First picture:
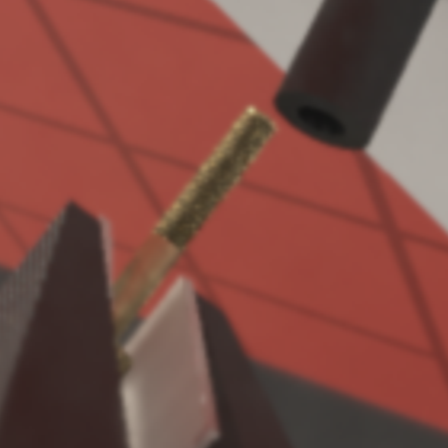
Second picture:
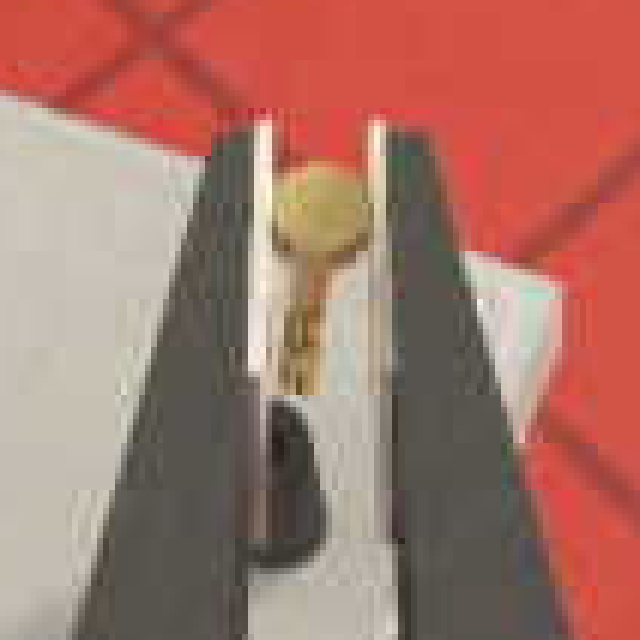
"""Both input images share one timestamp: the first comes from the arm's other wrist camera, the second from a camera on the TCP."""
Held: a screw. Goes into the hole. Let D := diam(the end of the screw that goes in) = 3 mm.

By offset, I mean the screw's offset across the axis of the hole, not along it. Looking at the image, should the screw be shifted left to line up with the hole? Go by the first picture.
No
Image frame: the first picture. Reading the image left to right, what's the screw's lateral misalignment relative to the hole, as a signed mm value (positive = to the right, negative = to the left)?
-4.2 mm
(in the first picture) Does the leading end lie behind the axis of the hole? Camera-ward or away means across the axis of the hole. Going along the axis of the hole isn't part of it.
Yes
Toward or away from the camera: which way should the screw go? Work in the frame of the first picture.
Toward the camera
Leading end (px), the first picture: [261, 119]
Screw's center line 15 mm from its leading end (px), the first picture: [148, 267]
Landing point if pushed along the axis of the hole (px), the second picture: [297, 383]
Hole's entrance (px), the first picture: [321, 121]
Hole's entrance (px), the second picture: [258, 447]
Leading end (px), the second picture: [296, 380]
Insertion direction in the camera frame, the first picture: [0.45, -0.80, 0.40]
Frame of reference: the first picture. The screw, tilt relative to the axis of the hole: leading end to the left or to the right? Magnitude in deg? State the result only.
Right, 10°
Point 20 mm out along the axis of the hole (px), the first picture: [209, 351]
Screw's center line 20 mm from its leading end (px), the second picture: [316, 241]
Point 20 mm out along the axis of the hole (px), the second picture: [227, 335]
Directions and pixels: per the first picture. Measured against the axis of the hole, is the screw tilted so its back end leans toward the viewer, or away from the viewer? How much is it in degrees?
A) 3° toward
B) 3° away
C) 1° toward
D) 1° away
B
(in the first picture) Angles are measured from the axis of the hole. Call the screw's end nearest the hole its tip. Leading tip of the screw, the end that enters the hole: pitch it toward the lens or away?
Away
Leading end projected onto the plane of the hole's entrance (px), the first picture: [263, 115]
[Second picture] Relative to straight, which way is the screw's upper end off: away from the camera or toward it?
Its upper end is off away from the camera.
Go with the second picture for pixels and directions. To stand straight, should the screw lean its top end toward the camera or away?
toward
